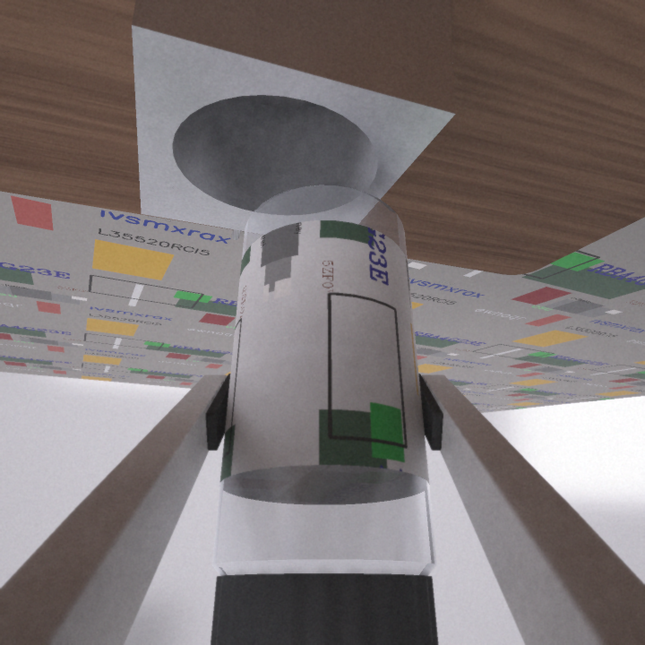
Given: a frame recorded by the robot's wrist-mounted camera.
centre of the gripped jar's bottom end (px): (324, 237)
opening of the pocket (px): (276, 166)
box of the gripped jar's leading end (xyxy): [252, 185, 396, 277]
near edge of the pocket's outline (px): (273, 95)
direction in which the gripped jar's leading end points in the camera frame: [0.00, -0.88, 0.47]
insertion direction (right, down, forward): [0.03, -0.96, 0.26]
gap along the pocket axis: 7.9 mm
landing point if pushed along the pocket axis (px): (325, 212)

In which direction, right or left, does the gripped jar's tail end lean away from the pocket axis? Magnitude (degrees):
right, 1°

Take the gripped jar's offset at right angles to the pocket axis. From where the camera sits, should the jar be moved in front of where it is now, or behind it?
in front

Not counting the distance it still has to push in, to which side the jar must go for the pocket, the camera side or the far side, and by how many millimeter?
To the camera side, 21.3 mm.

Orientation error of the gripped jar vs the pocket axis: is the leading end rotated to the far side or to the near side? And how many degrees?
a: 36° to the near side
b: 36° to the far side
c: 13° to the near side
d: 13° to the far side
d

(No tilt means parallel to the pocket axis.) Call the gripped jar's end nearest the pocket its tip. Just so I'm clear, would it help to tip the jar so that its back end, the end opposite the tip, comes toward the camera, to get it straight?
No
